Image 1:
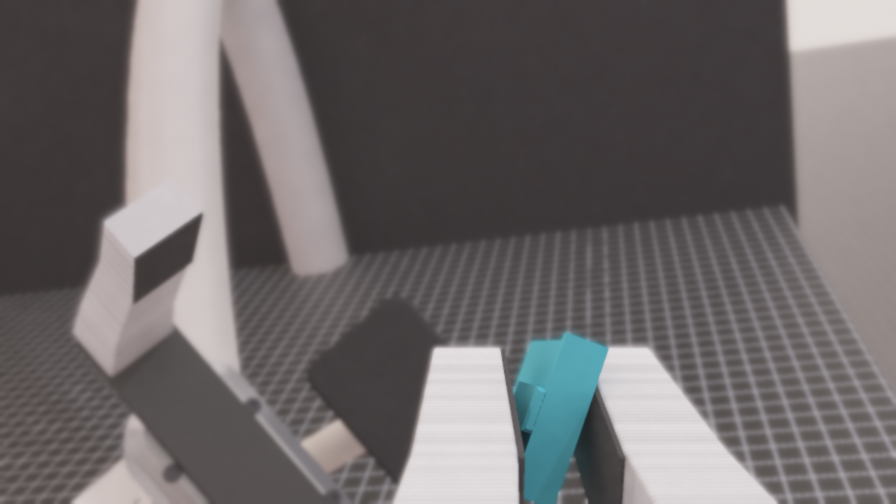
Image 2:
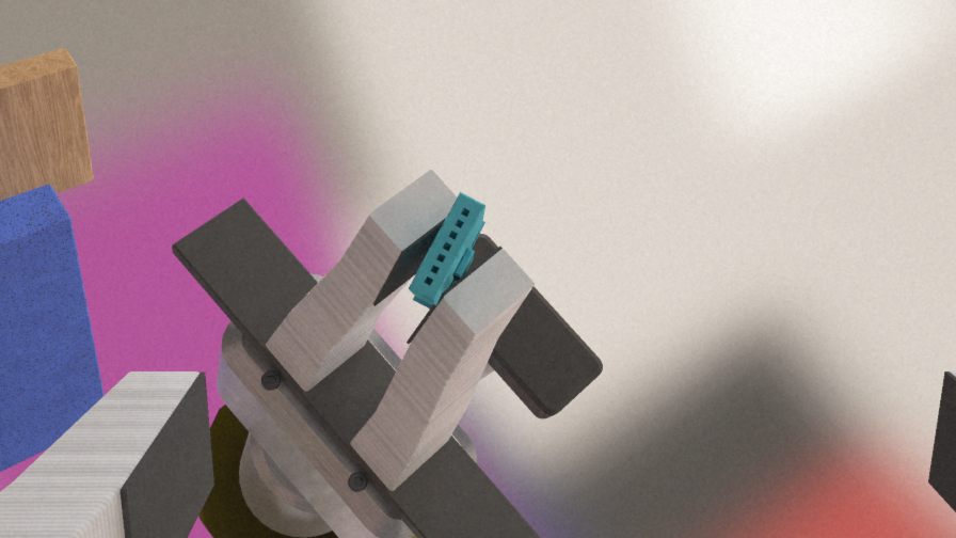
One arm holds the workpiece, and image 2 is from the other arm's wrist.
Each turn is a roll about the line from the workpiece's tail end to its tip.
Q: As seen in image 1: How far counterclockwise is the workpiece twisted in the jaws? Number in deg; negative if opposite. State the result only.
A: -20.5

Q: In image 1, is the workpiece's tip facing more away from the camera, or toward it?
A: Away

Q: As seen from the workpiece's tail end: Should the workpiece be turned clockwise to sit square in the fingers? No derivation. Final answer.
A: No

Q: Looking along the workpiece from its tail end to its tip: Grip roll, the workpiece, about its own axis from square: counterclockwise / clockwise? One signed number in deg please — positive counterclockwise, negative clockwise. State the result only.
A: -20.5
